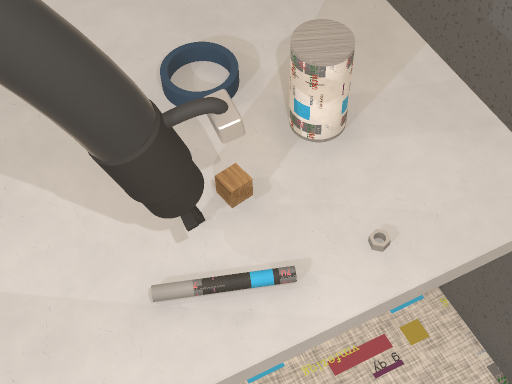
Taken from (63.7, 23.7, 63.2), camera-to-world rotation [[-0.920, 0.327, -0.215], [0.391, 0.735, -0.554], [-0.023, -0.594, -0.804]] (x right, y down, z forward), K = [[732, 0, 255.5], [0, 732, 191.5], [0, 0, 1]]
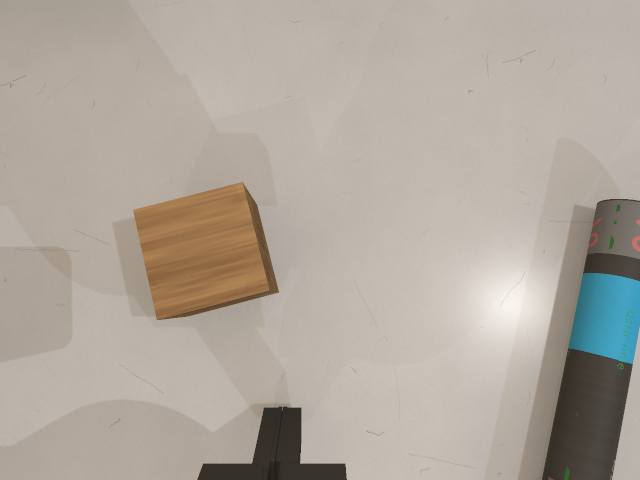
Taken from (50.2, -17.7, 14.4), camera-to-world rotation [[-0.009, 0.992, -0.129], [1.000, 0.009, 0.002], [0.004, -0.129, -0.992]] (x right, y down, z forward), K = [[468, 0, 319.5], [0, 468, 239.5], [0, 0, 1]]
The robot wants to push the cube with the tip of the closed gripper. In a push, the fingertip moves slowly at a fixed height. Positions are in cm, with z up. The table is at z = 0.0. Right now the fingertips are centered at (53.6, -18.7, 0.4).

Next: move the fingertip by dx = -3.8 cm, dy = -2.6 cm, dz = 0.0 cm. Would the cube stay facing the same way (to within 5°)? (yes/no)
no
